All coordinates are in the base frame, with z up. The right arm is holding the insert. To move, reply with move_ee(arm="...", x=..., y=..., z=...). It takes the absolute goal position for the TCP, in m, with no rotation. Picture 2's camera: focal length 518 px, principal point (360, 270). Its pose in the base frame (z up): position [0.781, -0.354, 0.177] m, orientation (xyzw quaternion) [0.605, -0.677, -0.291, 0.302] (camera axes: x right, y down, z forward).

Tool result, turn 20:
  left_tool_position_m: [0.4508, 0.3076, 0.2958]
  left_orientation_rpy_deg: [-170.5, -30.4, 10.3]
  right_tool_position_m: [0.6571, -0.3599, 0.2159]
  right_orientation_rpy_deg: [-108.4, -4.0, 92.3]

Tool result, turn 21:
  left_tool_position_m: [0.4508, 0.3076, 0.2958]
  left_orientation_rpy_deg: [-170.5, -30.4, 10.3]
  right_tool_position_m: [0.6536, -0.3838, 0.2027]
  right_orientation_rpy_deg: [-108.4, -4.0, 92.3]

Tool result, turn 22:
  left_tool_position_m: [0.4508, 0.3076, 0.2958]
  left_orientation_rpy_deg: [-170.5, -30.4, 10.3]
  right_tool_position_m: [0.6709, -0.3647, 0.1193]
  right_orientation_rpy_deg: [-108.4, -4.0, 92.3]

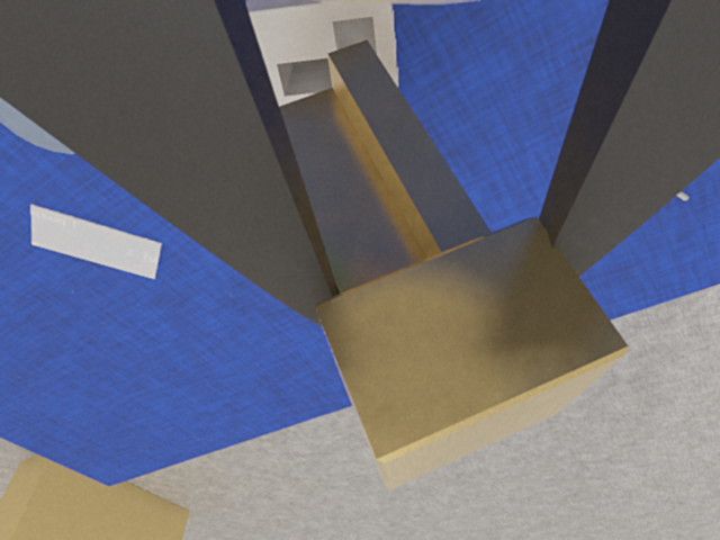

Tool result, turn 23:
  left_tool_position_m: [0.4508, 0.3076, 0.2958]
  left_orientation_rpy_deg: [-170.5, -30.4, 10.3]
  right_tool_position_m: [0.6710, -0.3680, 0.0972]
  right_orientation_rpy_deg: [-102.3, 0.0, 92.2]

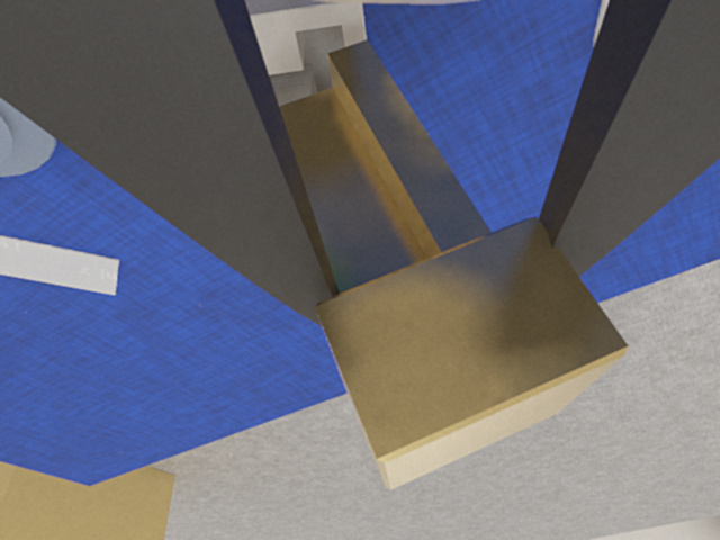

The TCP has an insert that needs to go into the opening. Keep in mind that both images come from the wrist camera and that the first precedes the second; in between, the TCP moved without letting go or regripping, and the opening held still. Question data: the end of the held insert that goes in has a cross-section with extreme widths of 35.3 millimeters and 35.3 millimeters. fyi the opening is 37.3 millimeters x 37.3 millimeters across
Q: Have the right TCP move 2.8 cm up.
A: move_ee(arm="right", x=0.6710, y=-0.3680, z=0.1252)
